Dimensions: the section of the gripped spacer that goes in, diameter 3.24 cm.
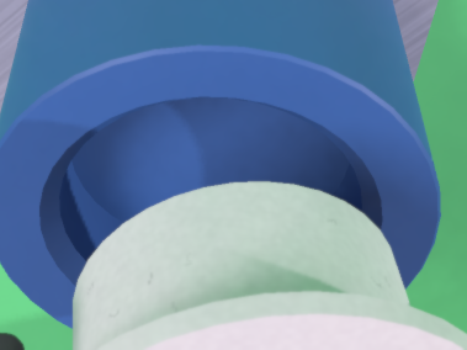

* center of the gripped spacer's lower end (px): (236, 302)
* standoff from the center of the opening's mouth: 13 mm
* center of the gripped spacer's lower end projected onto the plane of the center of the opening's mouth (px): (233, 196)
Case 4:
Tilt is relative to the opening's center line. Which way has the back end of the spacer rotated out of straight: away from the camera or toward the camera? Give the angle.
Toward the camera, 2.1°
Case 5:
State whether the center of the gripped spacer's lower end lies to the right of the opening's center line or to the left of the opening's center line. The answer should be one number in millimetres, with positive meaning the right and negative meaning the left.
3
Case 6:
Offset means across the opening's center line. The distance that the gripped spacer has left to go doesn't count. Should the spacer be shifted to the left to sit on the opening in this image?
Yes
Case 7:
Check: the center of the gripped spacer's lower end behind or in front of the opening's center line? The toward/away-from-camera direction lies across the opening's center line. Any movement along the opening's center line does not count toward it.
in front
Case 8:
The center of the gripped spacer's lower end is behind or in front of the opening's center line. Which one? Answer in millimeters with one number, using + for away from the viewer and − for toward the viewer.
-5
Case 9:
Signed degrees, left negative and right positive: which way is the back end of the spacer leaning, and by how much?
+6.7°
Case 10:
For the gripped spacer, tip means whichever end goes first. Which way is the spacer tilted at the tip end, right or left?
Left
